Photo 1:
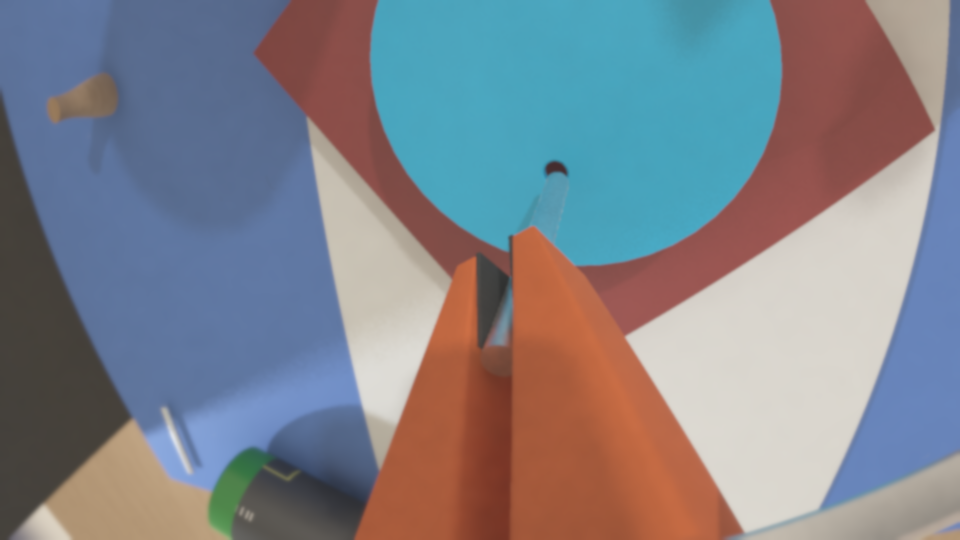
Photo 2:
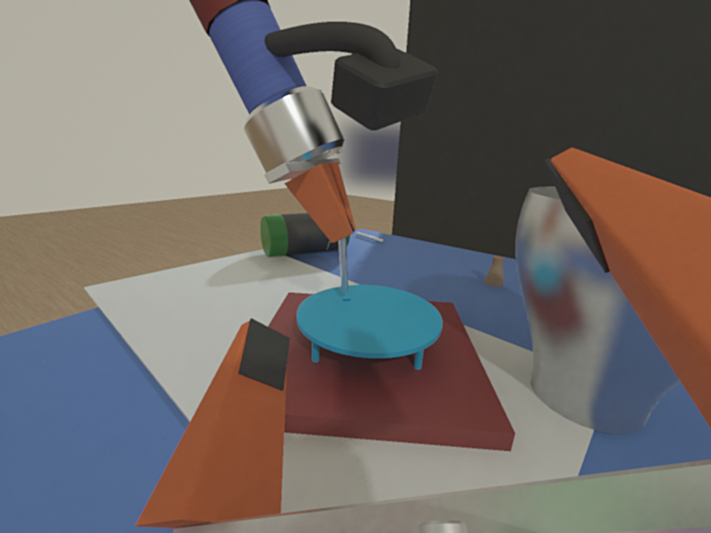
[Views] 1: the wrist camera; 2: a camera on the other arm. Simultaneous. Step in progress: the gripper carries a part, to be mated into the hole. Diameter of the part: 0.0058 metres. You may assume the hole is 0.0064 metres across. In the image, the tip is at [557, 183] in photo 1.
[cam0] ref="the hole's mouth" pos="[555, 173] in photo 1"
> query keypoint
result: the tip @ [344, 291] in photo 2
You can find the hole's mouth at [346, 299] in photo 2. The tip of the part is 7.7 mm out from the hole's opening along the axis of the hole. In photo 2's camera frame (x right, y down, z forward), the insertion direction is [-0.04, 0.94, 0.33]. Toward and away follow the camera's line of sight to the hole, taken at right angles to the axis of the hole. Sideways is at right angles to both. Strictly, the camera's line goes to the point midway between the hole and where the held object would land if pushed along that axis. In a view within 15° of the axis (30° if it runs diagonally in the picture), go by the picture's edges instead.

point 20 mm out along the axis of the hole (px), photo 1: [541, 197]
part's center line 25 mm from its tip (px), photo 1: [543, 227]
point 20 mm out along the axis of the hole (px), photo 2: [347, 276]
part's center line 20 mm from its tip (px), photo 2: [343, 267]
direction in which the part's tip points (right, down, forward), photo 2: [0.04, 0.95, 0.31]
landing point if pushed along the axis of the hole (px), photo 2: [344, 300]
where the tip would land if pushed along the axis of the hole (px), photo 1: [561, 174]

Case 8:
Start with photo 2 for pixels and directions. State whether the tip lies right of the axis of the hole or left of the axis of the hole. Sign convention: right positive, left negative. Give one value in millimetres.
-1.5

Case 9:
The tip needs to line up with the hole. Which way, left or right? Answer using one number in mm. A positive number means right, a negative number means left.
1.5

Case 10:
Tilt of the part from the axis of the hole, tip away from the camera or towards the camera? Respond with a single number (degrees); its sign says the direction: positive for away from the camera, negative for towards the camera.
-1

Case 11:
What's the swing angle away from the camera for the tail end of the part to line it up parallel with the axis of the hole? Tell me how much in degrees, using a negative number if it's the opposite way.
-1

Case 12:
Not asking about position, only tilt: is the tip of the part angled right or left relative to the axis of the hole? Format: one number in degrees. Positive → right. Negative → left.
4

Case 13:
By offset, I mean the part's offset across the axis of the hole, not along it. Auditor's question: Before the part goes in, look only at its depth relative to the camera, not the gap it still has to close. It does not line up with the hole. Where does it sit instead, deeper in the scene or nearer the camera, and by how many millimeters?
Nearer the camera, 1.1 mm

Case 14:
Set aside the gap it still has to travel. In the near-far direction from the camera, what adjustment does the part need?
Move it farther from the camera.

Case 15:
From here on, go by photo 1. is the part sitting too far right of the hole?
yes

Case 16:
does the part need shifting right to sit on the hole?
no
